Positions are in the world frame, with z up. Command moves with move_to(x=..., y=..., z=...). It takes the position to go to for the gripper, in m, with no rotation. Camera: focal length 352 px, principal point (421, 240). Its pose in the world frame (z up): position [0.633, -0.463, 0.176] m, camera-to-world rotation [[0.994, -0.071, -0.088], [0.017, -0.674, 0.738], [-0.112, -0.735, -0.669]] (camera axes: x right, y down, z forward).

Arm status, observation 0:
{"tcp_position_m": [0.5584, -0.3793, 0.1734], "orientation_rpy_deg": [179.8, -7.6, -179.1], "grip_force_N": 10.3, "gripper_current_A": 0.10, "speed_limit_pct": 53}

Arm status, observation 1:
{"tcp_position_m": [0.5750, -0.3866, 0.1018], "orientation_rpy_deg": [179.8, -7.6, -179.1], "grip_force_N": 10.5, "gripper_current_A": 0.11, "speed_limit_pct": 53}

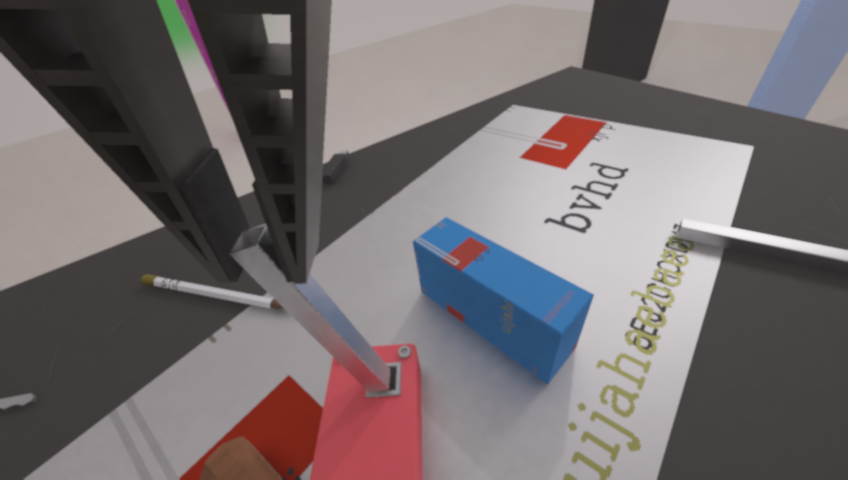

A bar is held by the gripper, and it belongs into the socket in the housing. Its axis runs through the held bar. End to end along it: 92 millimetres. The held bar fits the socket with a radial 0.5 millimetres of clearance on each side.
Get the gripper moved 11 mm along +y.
move_to(x=0.5750, y=-0.3756, z=0.1018)
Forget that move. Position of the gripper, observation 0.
[0.5584, -0.3793, 0.1734]
